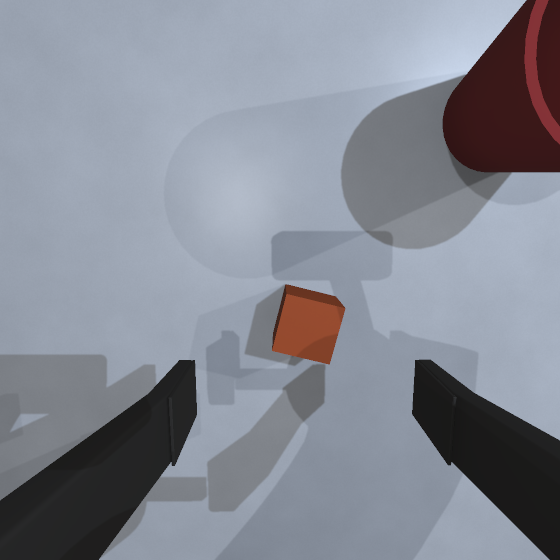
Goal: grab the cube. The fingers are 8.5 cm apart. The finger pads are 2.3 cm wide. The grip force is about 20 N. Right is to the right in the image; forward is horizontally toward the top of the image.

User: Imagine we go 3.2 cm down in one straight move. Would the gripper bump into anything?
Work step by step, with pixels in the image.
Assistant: Path of the gripper's tip: [304, 387] to [300, 357]
Height above the table: 6.2 cm to 3.0 cm
Nothing is in the way.
Answer: No
